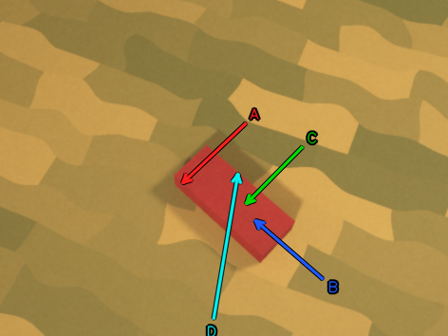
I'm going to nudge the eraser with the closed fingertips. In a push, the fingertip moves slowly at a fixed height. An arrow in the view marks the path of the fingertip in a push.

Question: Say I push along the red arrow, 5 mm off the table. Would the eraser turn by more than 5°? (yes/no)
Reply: yes
